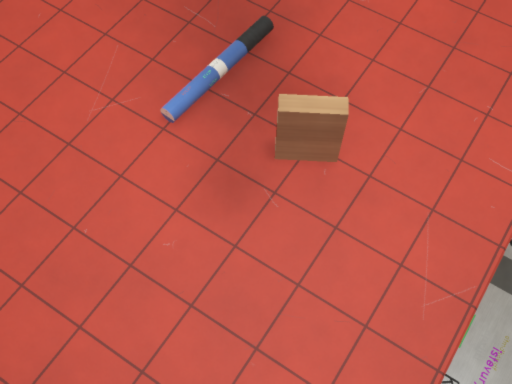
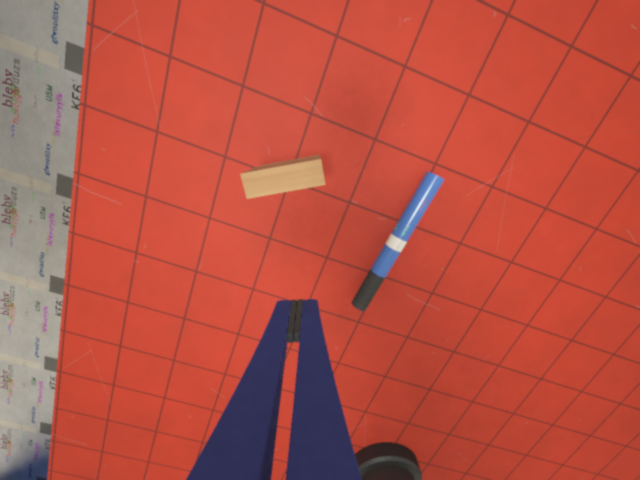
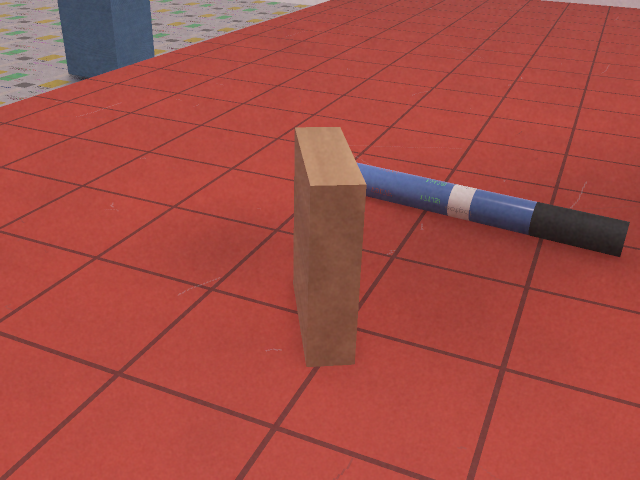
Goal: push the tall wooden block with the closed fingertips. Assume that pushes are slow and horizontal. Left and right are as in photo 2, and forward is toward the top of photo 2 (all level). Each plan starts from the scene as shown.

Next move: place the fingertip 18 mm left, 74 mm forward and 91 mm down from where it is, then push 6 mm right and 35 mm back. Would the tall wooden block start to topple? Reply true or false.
true

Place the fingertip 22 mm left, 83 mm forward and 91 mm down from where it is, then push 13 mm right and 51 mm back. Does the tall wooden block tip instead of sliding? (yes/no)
yes

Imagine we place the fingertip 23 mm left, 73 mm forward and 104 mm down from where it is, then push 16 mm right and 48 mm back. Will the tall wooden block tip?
Yes.

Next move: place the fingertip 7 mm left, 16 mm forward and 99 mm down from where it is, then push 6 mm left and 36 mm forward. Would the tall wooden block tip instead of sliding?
Yes.
